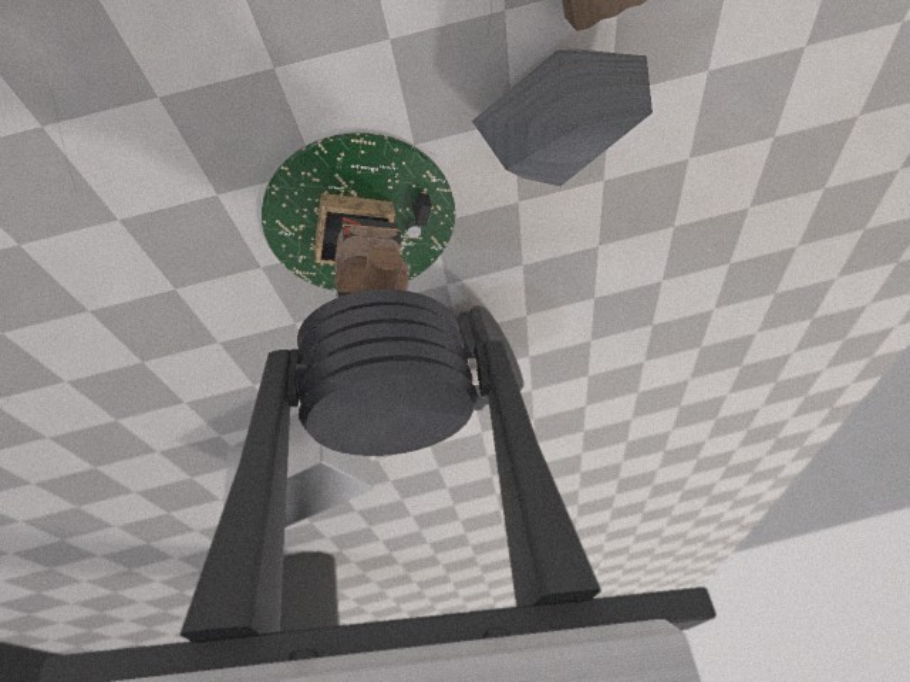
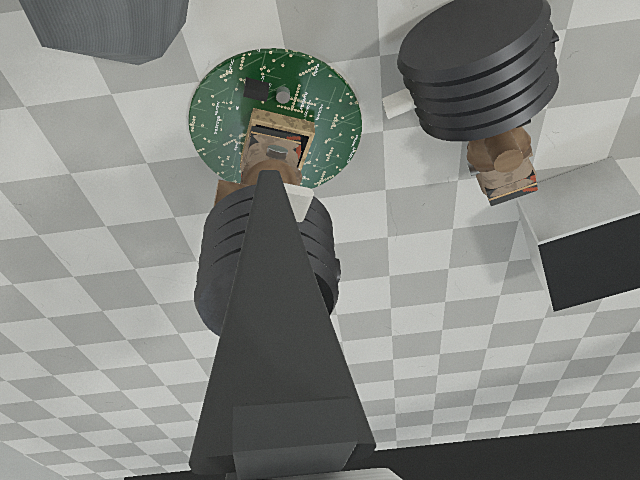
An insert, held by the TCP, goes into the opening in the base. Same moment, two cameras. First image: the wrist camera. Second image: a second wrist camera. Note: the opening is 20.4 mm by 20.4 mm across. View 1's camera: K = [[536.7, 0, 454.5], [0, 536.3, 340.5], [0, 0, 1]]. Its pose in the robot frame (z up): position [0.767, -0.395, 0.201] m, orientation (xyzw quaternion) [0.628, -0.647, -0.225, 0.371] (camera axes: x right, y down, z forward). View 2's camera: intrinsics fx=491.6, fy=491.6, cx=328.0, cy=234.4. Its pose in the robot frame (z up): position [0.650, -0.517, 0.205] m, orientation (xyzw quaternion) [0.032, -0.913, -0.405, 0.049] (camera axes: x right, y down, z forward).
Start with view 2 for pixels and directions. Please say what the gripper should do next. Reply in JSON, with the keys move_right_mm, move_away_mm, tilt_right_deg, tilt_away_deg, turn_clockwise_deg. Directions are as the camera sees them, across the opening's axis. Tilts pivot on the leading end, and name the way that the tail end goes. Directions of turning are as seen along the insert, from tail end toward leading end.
{"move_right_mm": 2.2, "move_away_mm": 3.9, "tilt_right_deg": 0, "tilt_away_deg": 0, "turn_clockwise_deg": 0}

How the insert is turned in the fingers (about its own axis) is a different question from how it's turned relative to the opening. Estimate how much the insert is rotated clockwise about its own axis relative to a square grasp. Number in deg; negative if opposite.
12
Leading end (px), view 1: (366, 240)
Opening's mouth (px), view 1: (354, 239)
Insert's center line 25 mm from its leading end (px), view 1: (374, 293)
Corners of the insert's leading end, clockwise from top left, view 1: (343, 217), (396, 222), (386, 262), (337, 258)
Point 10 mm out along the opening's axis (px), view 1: (356, 259)
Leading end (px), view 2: (270, 149)
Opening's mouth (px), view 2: (276, 151)
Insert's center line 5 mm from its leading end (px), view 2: (270, 157)
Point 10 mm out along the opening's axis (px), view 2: (276, 168)
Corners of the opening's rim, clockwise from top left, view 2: (255, 124), (309, 136), (295, 176), (244, 166)
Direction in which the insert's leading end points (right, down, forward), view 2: [-0.06, -0.74, 0.67]
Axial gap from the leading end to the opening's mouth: 3.6 mm
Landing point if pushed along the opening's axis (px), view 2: (270, 143)
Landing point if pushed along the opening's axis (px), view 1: (365, 233)
